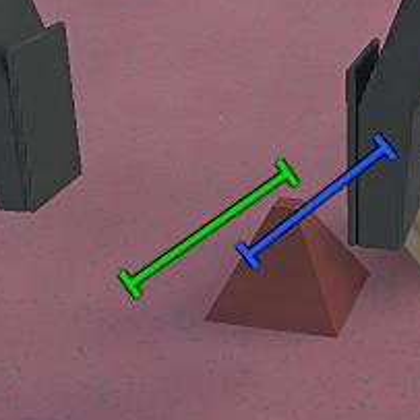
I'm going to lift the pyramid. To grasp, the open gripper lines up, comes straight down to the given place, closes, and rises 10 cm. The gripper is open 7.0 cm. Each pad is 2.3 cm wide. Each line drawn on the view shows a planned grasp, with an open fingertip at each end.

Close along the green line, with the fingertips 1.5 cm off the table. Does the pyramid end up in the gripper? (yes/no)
no
